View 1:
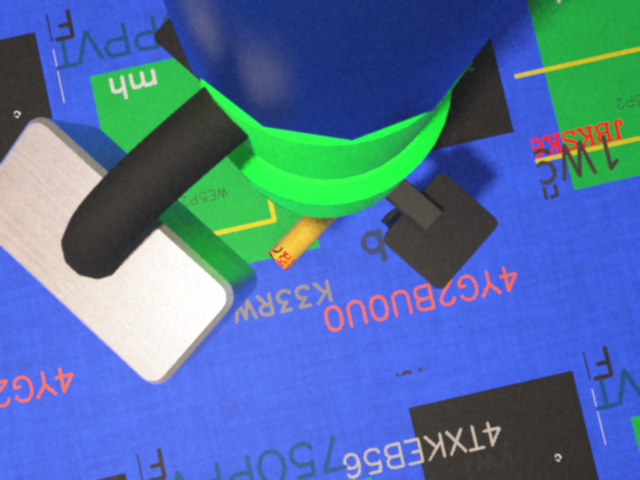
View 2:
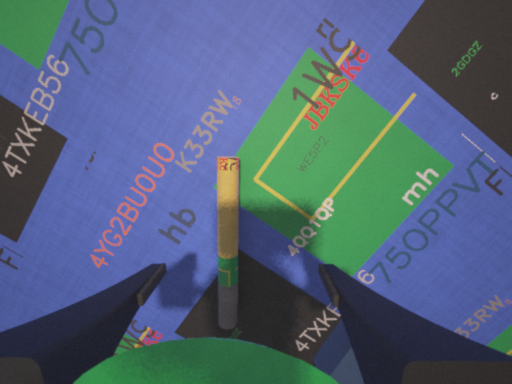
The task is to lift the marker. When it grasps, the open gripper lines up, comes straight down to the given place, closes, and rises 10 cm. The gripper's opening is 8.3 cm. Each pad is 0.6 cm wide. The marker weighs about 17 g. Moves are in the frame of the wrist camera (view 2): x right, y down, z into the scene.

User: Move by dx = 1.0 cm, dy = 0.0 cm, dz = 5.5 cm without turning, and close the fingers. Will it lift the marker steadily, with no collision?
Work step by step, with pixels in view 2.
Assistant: Open fingertips: (206, 244) and (311, 244)
Their height above the table: 0.6 cm
Way in: clear.
The fingers overlap it by 1.0 cm from their tips.
Width at the pads: 1.5 cm
Once gripped, the pads press on it head-on.
Weight: about 17 g
Center of mass: (228, 247), 0.2 cm horizontally from the middle of where it's gripped
The pads can hold that.
Answer: Yes
